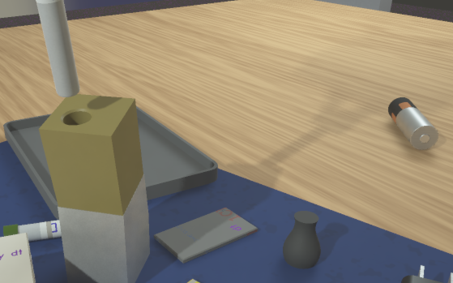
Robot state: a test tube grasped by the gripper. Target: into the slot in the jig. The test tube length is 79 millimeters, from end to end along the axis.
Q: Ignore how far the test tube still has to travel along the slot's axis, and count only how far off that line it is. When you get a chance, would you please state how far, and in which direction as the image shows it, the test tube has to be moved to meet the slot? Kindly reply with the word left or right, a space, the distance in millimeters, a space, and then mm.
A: right 1.4 mm
